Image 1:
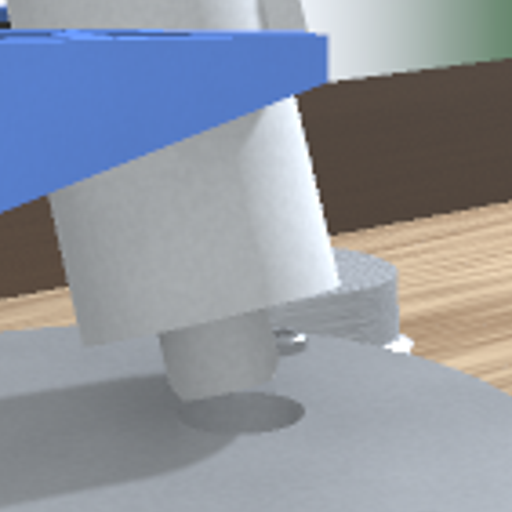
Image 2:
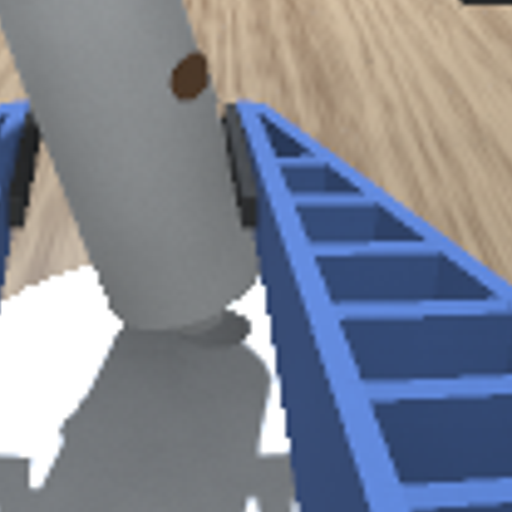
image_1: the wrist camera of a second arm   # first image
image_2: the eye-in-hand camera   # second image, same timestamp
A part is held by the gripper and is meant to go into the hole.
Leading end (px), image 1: (228, 389)
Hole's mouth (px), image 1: (240, 412)
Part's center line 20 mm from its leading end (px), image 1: (183, 193)
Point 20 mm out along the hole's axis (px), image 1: (235, 213)
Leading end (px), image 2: (198, 316)
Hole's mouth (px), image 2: (213, 326)
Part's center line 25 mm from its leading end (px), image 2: (153, 188)
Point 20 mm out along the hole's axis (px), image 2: (217, 219)
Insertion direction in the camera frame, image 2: [0.00, 0.94, 0.34]
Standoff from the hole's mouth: 2 mm
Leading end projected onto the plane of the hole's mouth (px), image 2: (197, 325)
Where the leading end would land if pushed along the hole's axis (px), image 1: (228, 404)
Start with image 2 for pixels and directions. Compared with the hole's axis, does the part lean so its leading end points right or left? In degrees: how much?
18° right
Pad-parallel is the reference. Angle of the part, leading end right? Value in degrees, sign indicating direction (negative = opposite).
+18
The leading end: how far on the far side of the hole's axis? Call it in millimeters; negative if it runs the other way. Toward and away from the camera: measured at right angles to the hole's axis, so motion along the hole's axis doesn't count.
0
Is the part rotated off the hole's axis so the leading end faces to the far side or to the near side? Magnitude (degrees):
2° to the far side
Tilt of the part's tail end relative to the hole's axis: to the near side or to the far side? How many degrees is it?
2° to the near side
